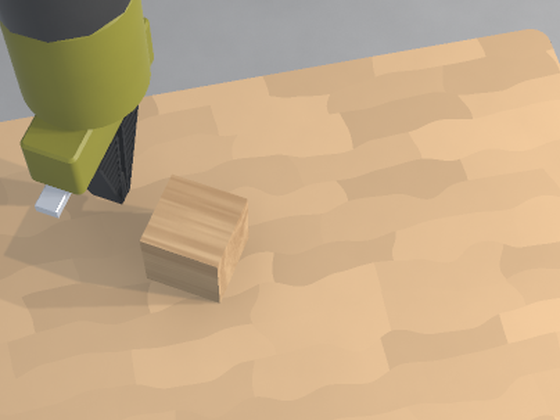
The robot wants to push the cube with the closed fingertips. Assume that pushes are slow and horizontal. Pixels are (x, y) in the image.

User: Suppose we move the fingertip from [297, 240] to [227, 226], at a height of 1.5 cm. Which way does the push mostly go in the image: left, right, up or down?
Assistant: left

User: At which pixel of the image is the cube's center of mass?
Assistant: [196, 239]

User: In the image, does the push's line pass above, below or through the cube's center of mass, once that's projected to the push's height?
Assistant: Above it

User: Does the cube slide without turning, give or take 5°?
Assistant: No.
